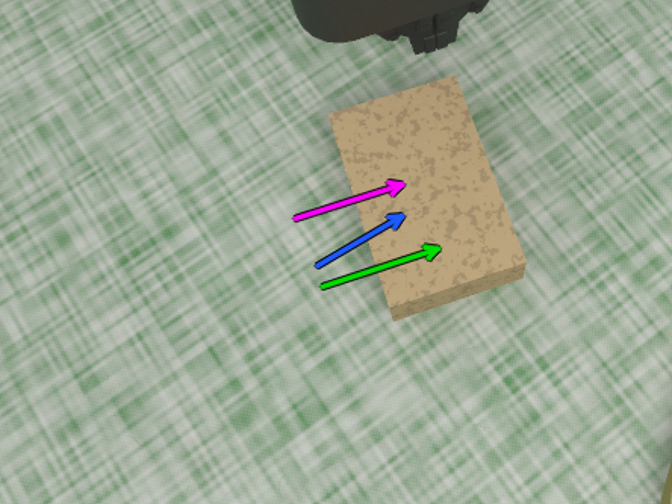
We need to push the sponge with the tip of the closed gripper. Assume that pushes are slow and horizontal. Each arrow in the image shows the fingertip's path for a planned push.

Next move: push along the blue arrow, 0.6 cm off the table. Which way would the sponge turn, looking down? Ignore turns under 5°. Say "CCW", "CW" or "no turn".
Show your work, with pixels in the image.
The push goes from (317, 265) to (401, 216).
In the image, it goes mostly right.
The center of mass is at (425, 195). Projected to the push's height, it's at (425, 201).
The push's line passes through the center of mass.
Pushing right, through the center of mass, slides it with almost no turn.
Answer: no turn
